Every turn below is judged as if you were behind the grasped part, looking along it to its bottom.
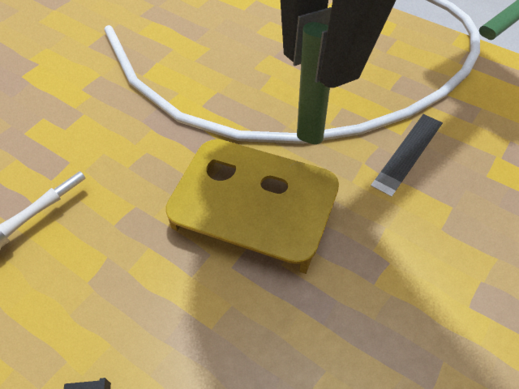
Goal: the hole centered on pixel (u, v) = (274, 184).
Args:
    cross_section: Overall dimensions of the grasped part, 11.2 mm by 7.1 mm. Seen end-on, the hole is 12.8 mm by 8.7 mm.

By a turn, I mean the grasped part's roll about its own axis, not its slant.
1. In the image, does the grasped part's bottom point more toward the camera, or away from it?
away

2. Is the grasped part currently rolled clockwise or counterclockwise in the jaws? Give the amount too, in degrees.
counterclockwise, 30°
